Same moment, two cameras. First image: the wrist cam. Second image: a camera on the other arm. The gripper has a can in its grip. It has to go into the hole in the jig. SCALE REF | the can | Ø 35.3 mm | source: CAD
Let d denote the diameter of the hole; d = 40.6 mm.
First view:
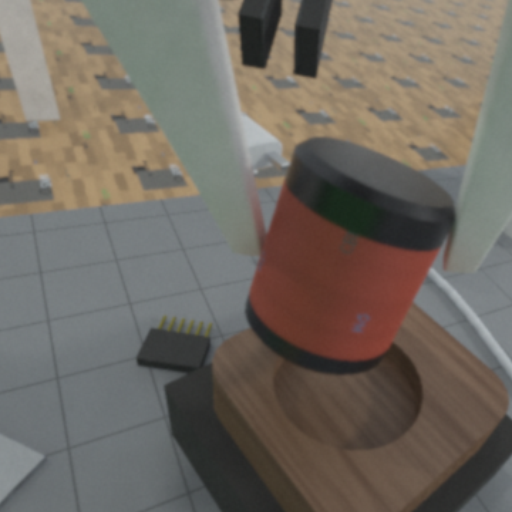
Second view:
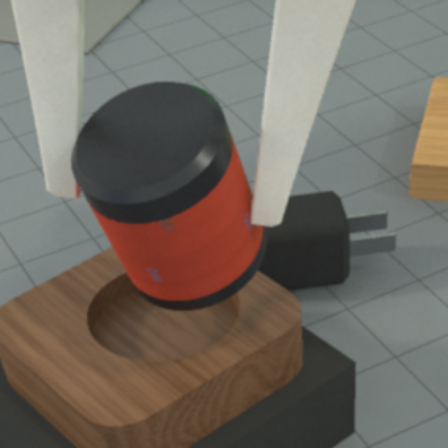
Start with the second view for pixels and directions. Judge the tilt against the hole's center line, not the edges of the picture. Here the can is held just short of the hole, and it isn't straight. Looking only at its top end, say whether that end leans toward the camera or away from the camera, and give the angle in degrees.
Toward the camera, 11.5°

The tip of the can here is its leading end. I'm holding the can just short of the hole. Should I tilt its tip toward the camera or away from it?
Toward the camera.

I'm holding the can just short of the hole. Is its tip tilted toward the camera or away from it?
Away from the camera.

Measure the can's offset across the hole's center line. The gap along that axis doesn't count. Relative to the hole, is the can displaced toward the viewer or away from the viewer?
Toward the viewer

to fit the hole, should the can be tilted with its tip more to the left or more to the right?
left

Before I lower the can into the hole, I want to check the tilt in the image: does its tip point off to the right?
Yes

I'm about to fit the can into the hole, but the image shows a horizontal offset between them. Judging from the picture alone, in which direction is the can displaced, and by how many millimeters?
Right, 11.1 mm.
